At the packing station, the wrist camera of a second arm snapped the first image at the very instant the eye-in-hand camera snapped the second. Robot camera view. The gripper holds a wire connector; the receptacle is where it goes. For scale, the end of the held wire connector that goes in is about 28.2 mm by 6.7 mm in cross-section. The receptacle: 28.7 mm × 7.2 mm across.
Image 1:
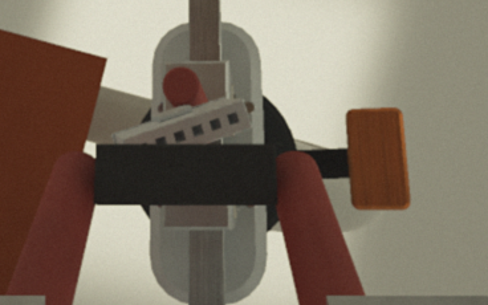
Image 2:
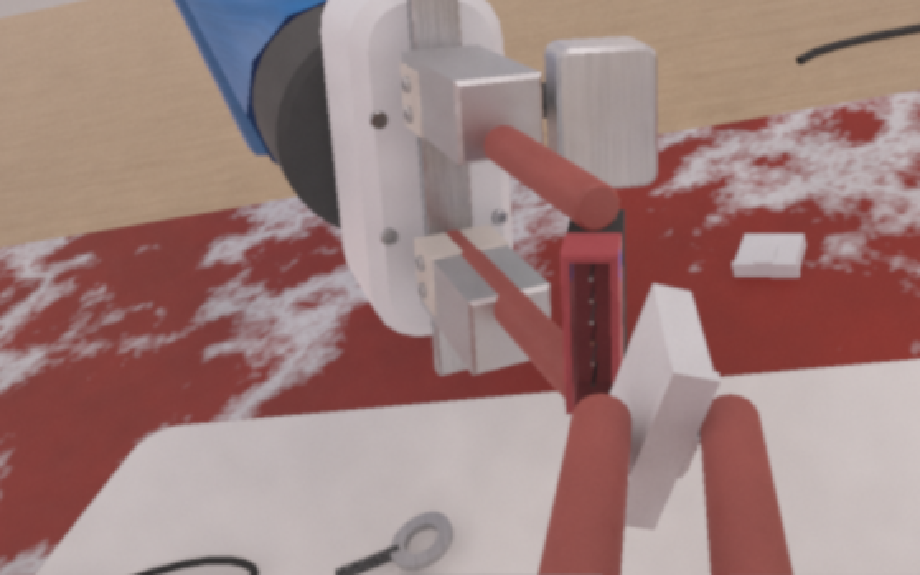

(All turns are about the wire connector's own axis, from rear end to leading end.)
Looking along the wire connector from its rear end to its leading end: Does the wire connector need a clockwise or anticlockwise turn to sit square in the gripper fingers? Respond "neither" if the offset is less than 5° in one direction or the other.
anticlockwise
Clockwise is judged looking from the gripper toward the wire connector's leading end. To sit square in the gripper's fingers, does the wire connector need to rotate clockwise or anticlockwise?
anticlockwise
